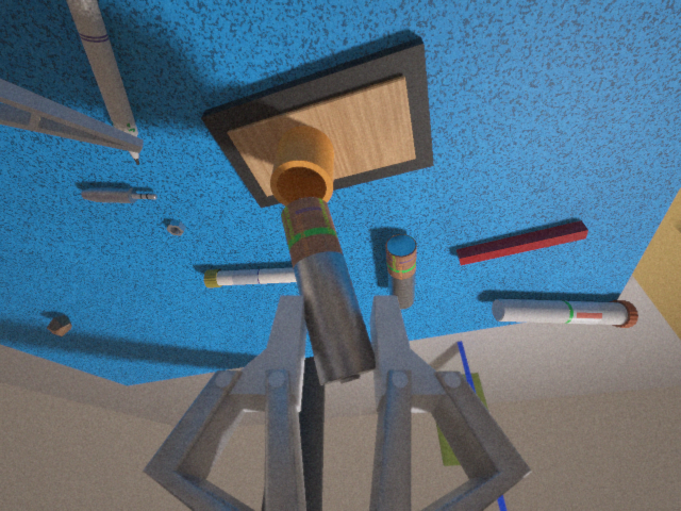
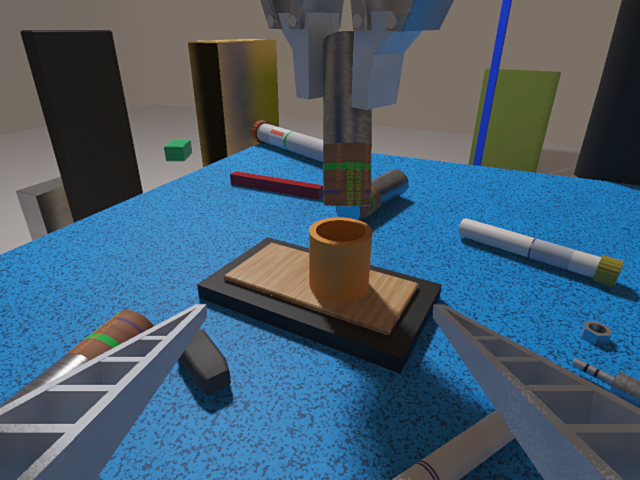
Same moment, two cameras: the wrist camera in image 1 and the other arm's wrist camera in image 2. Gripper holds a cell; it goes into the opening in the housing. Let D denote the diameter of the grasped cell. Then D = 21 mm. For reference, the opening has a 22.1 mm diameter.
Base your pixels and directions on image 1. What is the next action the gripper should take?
Swing the cell's rear end 18° left and 12° closer to the camera, pivoting on its leading end. Move the cell 2.5 mm left and 4.9 mm closer to the camera. Then push it straight in.
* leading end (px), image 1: (304,211)
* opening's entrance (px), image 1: (301,187)
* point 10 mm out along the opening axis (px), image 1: (299,202)
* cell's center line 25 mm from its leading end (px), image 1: (318,262)
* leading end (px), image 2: (347,205)
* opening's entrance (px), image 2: (340,230)
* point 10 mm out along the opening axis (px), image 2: (341,209)
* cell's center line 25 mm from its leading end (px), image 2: (347,148)
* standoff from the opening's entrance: 9.7 mm
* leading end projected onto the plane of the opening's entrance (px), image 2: (346,225)
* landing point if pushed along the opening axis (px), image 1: (306,197)
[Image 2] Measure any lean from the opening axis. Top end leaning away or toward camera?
away
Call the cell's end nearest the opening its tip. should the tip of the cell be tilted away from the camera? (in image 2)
yes
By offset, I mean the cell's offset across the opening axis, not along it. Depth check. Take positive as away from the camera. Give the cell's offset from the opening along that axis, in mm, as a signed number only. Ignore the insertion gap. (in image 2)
+4.9
